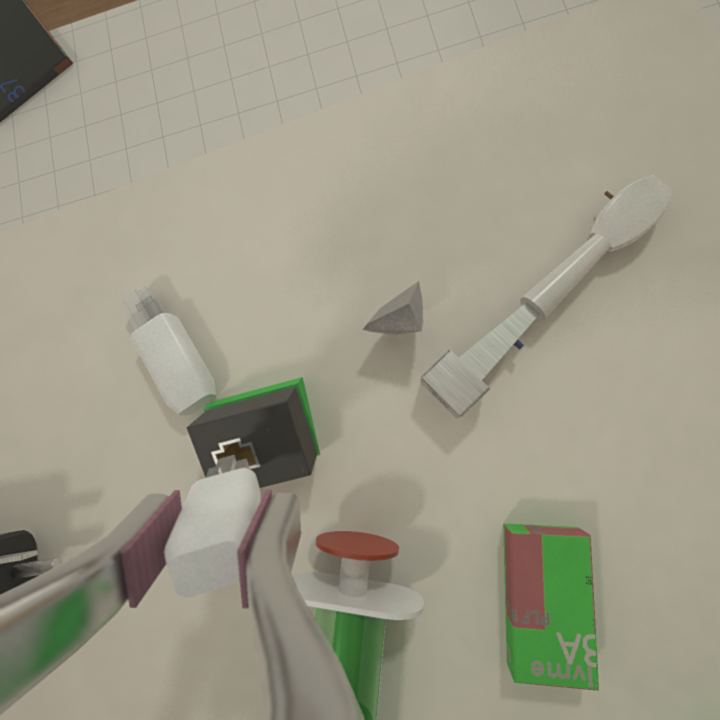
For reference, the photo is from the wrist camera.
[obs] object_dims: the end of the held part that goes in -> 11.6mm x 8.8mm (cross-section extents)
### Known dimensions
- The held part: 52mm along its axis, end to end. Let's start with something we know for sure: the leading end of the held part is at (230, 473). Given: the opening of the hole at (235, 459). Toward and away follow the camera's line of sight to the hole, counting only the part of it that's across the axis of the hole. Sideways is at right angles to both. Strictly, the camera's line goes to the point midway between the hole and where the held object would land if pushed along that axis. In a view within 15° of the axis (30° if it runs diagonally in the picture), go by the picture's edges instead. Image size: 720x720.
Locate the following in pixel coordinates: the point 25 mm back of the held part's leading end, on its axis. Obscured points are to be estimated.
(222, 508)
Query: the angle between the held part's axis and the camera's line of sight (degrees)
21
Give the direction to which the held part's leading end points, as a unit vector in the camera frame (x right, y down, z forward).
[-0.20, -0.12, 0.97]
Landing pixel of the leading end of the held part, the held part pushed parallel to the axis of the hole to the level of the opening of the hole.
(237, 463)
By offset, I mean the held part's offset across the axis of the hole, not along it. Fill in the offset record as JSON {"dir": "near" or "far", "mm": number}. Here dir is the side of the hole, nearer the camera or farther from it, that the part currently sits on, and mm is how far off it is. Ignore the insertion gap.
{"dir": "far", "mm": 0.9}
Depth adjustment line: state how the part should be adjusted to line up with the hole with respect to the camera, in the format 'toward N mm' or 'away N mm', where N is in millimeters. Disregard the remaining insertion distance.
toward 0.9 mm
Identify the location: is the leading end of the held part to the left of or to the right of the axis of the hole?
Right
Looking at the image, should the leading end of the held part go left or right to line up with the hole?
Left
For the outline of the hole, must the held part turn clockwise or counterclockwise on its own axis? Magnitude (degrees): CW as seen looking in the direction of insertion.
4 degrees counterclockwise
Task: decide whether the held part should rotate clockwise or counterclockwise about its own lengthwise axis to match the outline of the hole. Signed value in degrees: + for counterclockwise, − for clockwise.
4
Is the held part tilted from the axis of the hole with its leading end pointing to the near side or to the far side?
Far side
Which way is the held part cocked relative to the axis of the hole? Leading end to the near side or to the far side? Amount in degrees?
12 degrees to the far side
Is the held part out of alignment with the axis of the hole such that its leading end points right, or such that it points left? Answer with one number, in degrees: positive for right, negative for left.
-8
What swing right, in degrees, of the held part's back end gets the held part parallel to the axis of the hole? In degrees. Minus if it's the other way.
-8
